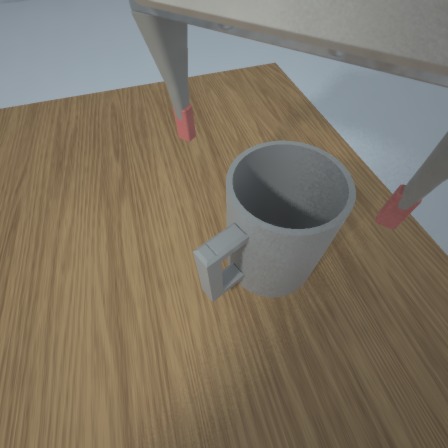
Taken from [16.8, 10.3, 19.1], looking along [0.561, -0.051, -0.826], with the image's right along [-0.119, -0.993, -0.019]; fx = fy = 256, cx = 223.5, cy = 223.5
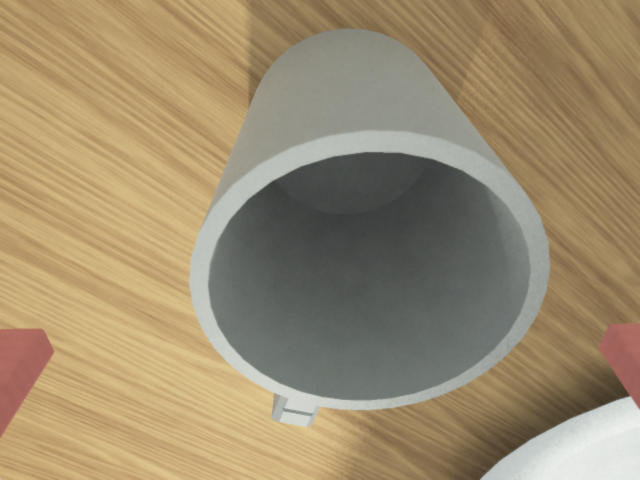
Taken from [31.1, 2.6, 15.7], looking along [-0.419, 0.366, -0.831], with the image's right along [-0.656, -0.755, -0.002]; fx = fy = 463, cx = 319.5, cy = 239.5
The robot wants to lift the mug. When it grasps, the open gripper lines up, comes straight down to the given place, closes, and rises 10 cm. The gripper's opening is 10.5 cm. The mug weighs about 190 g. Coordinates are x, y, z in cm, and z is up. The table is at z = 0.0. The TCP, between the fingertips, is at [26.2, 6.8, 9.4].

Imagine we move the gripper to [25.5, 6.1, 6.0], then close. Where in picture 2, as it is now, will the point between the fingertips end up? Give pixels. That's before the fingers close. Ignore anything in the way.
[363, 241]

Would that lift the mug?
Yes.

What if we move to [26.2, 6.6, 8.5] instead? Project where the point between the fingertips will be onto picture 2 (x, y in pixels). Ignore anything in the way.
[333, 299]

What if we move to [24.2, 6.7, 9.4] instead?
[390, 388]

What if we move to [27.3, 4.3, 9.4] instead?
[394, 227]

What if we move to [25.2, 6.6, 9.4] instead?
[363, 359]

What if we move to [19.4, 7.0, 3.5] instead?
[442, 322]

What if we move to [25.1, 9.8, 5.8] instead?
[268, 316]
